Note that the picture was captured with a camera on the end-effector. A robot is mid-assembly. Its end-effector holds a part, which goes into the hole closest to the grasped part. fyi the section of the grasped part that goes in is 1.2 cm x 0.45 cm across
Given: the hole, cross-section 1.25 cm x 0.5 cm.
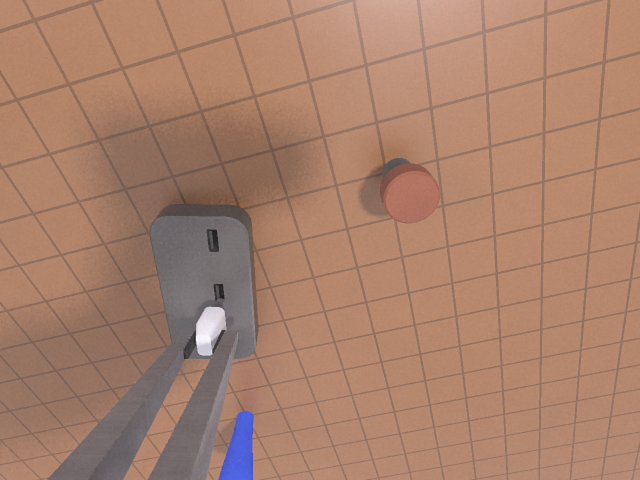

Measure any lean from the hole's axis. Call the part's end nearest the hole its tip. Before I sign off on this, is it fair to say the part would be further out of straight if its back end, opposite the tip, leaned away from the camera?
No
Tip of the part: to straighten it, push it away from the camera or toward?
Toward
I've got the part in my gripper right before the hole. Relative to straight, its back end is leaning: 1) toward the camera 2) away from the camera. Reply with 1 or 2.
1
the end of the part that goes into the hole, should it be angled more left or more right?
left
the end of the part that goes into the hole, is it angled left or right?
right
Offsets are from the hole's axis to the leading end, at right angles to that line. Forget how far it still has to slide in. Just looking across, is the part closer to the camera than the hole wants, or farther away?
farther away
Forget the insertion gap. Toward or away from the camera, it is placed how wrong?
Too far away from the camera
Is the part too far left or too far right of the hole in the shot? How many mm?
Right, 3.8 mm
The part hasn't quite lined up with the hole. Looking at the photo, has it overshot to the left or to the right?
It has overshot to the right.
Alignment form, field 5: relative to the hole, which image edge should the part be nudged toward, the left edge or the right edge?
Left edge
